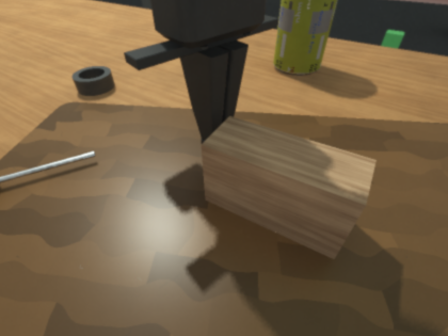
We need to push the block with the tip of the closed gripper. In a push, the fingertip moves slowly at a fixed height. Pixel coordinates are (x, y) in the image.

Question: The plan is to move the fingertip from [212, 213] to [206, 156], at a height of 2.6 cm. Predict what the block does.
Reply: It slides, and turns clockwise by about 20° (seen from above).
